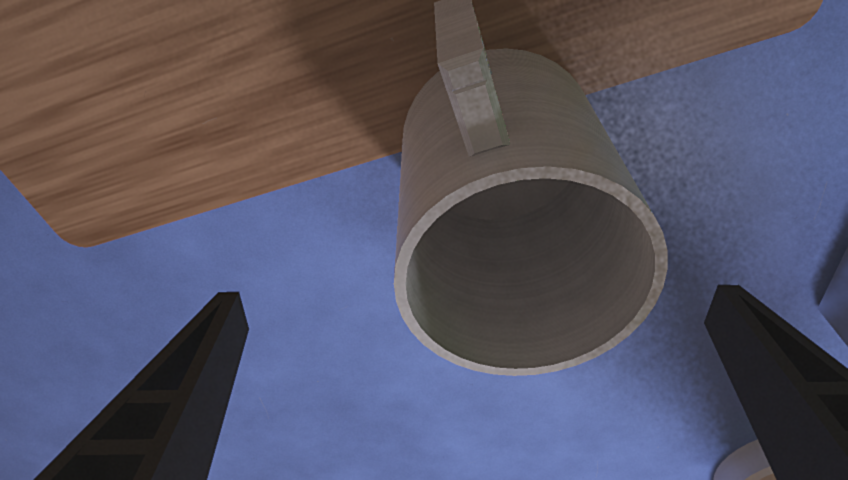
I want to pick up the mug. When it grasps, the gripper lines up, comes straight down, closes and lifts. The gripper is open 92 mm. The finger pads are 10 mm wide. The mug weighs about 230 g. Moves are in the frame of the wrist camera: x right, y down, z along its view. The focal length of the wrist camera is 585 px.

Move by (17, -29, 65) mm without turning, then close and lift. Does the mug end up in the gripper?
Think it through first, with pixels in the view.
Open fingertips: (364, 191) and (663, 186)
Their height above the table: 70 mm
Way in: clear.
The fingers overlap it by 23 mm from their tips.
Width at the pads: 74 mm
Once gripped, the pads press on it about 20° from head-on.
Weight: about 230 g
Center of mass: (503, 178), 14 mm horizontally from the middle of where it's gripped
The pads can hold that.
Answer: Yes.
